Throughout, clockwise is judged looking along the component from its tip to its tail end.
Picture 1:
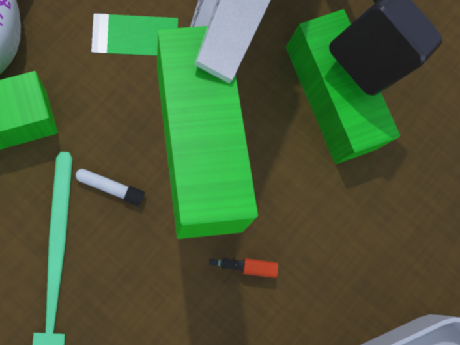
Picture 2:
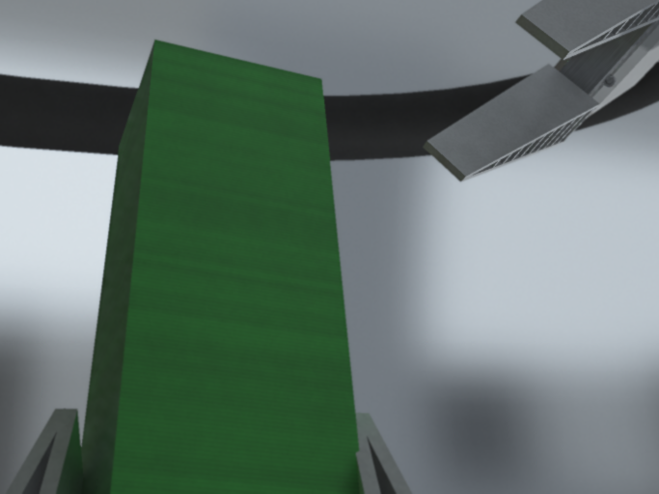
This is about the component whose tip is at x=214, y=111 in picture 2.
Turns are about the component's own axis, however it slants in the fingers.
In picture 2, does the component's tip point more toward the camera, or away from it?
Away
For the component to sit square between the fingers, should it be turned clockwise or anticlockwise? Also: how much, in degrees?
Clockwise, 17°
